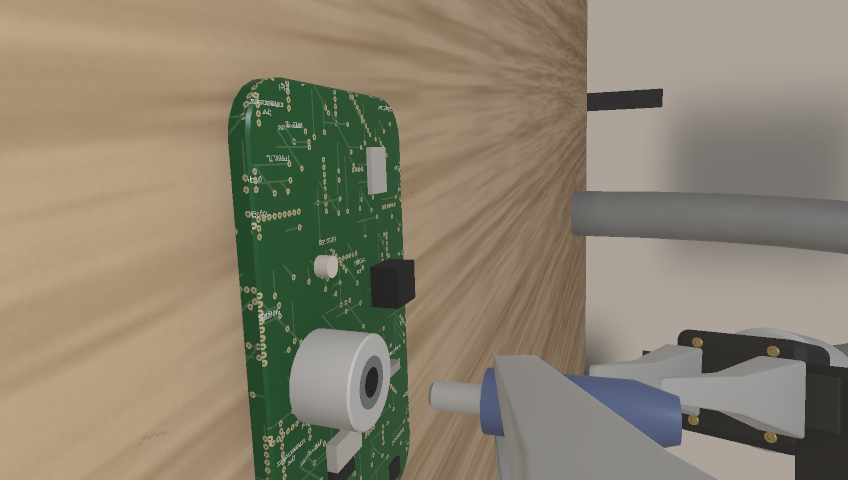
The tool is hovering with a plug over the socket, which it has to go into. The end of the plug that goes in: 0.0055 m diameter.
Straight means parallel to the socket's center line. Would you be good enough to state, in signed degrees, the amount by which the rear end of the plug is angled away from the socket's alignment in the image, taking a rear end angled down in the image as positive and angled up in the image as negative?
-2°

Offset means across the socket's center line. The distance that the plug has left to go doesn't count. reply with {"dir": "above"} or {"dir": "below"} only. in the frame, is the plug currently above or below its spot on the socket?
{"dir": "below"}

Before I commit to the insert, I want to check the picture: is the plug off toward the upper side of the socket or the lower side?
It's off toward the lower side in the picture.

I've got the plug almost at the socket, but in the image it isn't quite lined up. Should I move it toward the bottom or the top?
top

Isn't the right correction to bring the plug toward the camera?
Yes

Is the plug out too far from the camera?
Yes
